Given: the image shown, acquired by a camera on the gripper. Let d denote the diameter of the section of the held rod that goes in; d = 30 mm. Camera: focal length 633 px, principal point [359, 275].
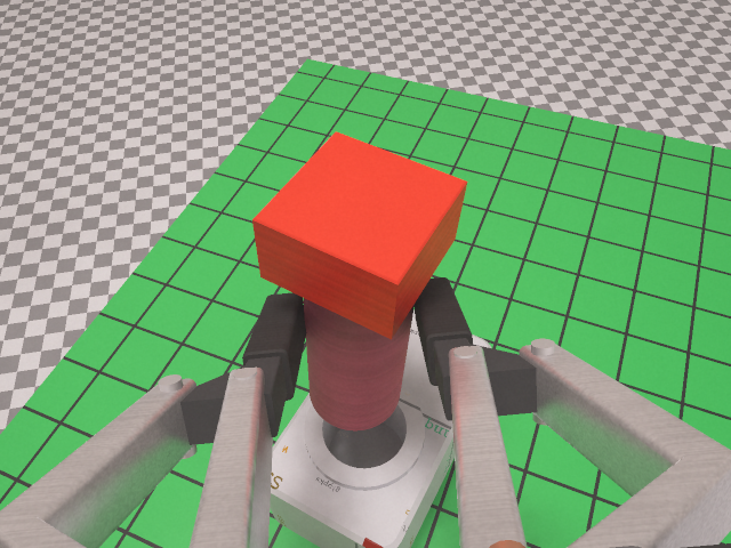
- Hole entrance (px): [364, 427]
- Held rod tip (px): [354, 388]
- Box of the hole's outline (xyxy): [322, 389, 406, 468]
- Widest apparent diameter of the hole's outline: 84 px
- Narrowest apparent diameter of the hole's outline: 78 px
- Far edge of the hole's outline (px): [361, 389]
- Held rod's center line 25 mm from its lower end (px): [356, 347]
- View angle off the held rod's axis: 29.1°
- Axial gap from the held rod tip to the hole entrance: 28.0 mm
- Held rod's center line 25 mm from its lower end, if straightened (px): [351, 347]
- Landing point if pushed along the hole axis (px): [357, 425]
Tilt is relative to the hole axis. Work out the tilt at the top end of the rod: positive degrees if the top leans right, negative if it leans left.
+3.6°
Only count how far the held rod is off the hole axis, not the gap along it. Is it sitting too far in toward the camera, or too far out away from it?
Too far out away from it
